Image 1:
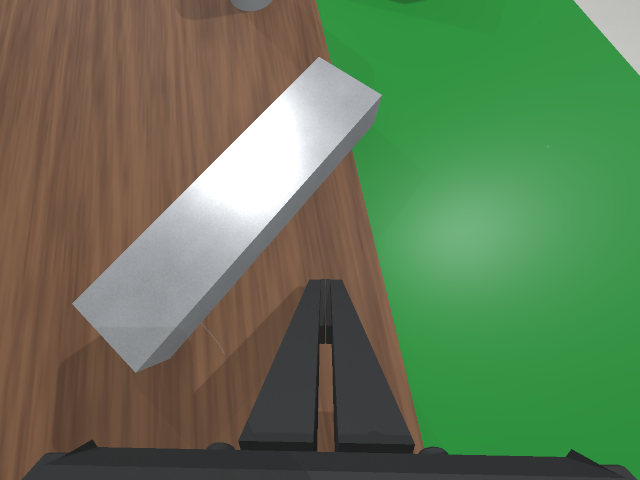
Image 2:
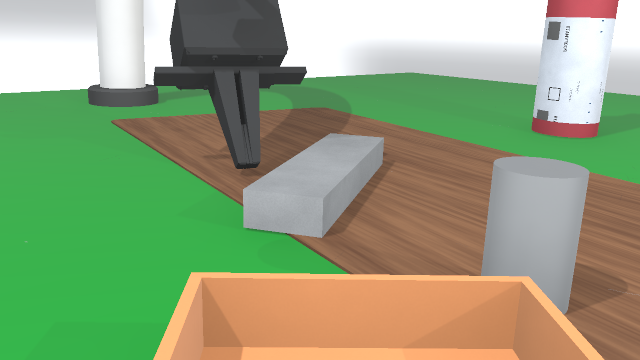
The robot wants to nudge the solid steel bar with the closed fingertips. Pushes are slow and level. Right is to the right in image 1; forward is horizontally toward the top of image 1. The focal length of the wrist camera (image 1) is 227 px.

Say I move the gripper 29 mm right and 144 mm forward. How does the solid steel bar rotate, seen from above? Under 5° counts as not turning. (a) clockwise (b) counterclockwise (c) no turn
b

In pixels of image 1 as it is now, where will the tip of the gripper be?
(369, 62)

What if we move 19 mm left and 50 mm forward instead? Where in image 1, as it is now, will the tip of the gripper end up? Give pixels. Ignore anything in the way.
(291, 197)
